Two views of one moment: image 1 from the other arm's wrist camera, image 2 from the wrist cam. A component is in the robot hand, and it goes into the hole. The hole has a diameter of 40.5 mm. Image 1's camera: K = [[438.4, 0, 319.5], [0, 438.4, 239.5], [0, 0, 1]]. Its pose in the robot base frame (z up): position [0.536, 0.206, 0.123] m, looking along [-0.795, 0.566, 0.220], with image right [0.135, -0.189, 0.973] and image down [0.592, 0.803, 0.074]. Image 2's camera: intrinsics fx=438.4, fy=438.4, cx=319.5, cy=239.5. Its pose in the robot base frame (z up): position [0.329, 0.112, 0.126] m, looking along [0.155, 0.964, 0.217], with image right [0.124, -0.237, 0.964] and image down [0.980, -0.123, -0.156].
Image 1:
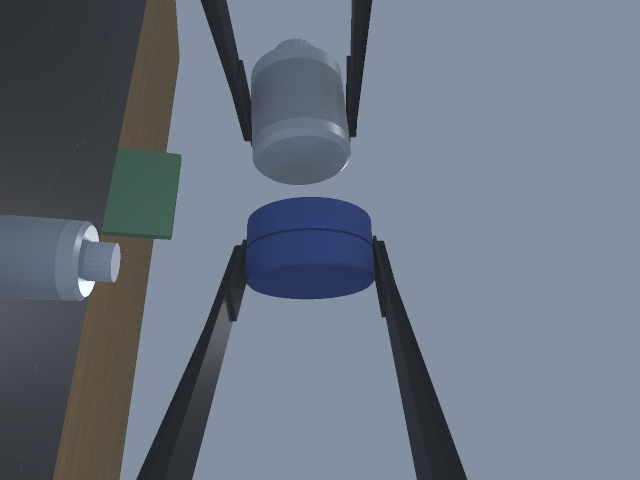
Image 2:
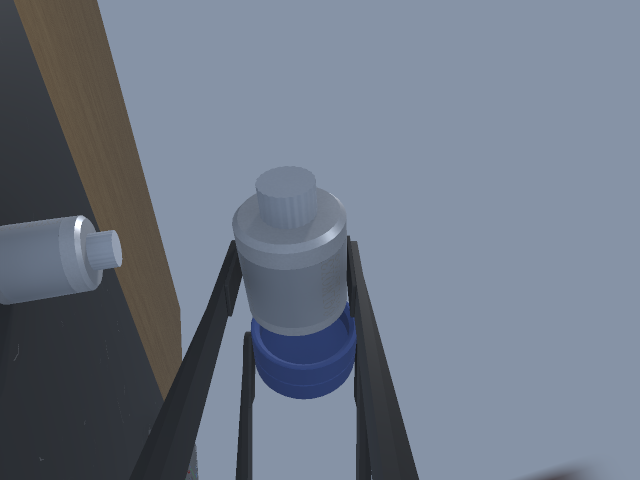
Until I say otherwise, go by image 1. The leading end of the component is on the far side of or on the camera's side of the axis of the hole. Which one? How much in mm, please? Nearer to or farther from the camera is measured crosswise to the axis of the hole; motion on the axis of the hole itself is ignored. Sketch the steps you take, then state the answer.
Image 1: leading end at (302, 162), hole at (309, 224)
Image 2: leading end at (298, 300), hole at (304, 322)
Let g be the gap along the axis, d the offset away from image 1's camera, and s the offset to the right in image 1
s ≈ -2.4 mm
In image 1 it looks 24.5 mm out along the axis: 0.91 g - 0.4 d = 24.5
In image 2 it looks 8.9 mm out along the axis: 0.63 g + 0.78 d + 0.02 s = 8.9
Solving: g = 23.6 mm, d = -7.6 mm
Answer: camera's side, 7.6 mm

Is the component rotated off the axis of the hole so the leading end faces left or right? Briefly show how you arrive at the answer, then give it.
Leading end at (302, 162)
50 mm back along its center line: (295, 65)
If it were straight, that would be at (301, 63)
The difference has a component of 6.2 px left
At about 2.29 px/mm, that's 6.2 / 2.29 = 2.7 mm
Its back end leans asin(2.7 / 50) = 3° that way, so its leading end points right
Answer: right

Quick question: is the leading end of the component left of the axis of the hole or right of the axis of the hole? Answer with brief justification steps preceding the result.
Leading end at (302, 162), hole at (309, 224)
Gap along the axis ≈ 23.4 mm
Pushed straight in, it lands at (302, 216)
Its miss has a component of 6.4 px left
Scale that way ≈ 2.62 px/mm
Offset = 6.4 / 2.62 = 2.4 mm
Answer: left

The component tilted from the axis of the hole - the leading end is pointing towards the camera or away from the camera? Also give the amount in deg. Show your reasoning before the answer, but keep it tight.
Leading end at (302, 162)
50 mm back along its center line: (295, 65)
If it were straight, that would be at (301, 63)
The difference has a component of 1.7 px away from the camera
At about 1.7 px/mm, that's 1.7 / 1.7 = 1.0 mm
Its back end leans asin(1.0 / 50) = 1° that way, so its leading end points towards the camera
Answer: towards, 1°
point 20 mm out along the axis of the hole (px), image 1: (308, 179)
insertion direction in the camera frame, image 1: [0.02, 0.93, -0.37]
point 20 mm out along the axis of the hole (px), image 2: (303, 292)
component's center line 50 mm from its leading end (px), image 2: (287, 195)
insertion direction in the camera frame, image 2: [-0.01, 0.76, 0.64]
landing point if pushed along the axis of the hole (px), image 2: (299, 336)

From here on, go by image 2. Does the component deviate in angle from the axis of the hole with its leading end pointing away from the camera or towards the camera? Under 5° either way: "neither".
neither
